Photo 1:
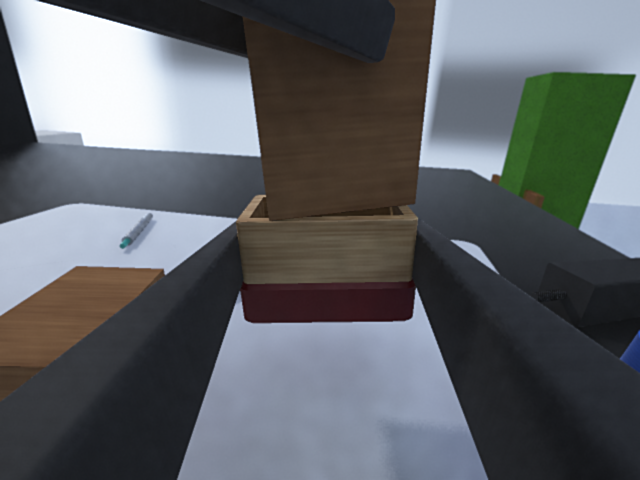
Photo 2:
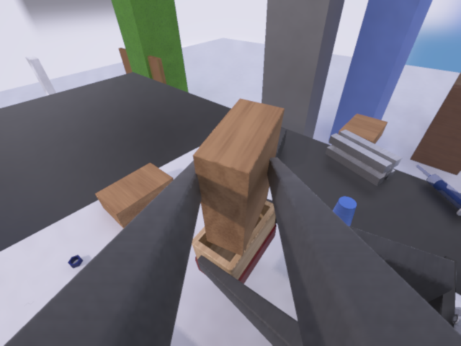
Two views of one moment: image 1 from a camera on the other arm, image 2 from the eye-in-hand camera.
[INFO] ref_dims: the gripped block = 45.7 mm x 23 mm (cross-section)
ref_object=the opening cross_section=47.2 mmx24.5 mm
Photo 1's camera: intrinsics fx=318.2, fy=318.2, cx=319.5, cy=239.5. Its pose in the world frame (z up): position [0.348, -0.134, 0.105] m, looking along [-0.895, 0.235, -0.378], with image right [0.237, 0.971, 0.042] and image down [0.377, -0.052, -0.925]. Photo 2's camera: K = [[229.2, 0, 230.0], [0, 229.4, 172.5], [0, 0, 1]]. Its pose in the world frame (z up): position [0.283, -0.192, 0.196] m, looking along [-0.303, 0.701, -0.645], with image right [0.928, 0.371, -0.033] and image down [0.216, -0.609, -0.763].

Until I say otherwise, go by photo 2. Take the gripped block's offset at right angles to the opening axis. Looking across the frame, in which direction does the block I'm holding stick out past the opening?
To the right.

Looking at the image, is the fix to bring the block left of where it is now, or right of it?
The fix is to bring it left.

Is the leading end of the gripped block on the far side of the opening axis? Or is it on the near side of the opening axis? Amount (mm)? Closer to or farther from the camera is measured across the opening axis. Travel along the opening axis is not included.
2 mm to the far side

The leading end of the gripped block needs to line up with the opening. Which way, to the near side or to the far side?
near side

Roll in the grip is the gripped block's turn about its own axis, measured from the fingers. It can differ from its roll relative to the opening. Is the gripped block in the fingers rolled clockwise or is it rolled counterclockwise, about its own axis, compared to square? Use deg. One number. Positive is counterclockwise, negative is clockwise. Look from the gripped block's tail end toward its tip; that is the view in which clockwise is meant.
-23

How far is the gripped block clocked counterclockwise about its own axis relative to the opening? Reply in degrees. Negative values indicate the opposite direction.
11

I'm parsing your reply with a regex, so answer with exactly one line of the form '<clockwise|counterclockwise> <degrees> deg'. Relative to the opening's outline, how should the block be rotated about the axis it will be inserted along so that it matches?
clockwise 11 deg

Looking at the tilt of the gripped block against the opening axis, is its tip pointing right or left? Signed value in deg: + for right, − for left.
-3

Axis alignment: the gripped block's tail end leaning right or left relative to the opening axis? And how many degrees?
3 degrees right

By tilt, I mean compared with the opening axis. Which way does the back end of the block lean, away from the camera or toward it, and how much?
Toward the camera, 4 degrees.

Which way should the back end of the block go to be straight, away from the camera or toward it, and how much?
Away from the camera, 4 degrees.
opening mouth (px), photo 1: (326, 205)
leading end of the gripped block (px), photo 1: (335, 199)
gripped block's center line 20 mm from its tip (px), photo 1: (334, 138)
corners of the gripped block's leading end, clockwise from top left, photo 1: (265, 195), (387, 182), (415, 204), (269, 221)
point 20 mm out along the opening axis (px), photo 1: (324, 143)
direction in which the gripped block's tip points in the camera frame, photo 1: [0.04, 0.88, 0.47]
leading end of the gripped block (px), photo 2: (239, 217)
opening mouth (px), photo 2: (236, 222)
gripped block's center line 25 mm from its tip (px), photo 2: (240, 194)
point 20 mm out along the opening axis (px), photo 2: (234, 203)
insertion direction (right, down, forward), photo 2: [0.07, 0.72, 0.69]
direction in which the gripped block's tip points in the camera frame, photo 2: [0.00, 0.68, 0.74]
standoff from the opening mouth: 2 mm
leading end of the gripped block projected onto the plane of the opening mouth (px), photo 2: (239, 219)
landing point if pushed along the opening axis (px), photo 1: (335, 205)

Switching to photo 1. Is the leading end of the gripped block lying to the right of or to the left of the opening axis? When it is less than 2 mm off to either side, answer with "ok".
right

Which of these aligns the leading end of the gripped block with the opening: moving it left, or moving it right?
left

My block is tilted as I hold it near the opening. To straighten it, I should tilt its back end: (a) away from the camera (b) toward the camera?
a
